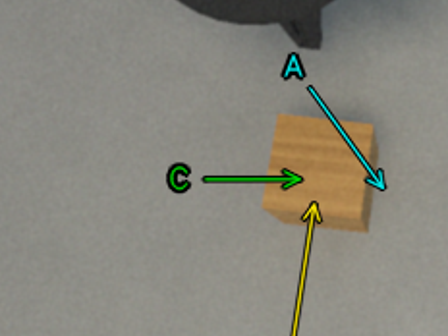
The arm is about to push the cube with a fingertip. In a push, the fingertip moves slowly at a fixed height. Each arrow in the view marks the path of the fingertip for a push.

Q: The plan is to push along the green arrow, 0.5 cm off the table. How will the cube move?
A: It slides along with almost no turn.
